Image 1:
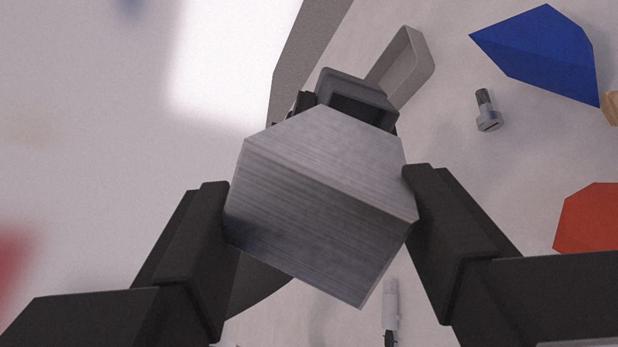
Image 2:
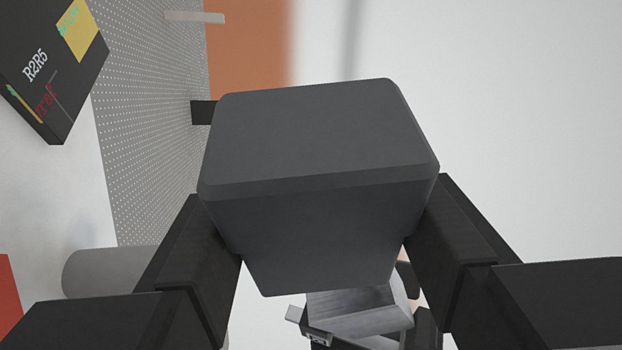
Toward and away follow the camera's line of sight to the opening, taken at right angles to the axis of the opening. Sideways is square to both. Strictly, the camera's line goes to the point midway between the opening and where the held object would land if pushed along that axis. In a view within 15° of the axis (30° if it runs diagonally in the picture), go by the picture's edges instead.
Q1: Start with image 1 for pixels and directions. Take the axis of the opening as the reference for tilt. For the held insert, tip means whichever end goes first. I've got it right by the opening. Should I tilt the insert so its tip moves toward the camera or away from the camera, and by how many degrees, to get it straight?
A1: Tip toward the camera, 18°
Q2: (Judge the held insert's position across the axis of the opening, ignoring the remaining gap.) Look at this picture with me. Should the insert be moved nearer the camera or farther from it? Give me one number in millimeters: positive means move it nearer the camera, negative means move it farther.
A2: -5.5 mm
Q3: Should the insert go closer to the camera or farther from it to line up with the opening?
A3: Farther
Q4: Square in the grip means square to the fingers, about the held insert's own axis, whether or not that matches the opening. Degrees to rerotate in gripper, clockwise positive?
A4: -26°
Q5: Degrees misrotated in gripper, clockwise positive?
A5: +26°
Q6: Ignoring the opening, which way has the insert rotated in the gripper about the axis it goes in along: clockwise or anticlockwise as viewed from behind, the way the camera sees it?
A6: clockwise
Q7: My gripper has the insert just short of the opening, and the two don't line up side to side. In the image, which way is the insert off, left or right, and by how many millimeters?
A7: Left, 7.1 mm
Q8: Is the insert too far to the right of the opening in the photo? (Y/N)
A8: N
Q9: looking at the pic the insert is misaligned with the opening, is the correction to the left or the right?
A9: to the right
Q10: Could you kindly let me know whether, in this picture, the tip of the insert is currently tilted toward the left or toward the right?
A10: The tip is tilted toward the right.
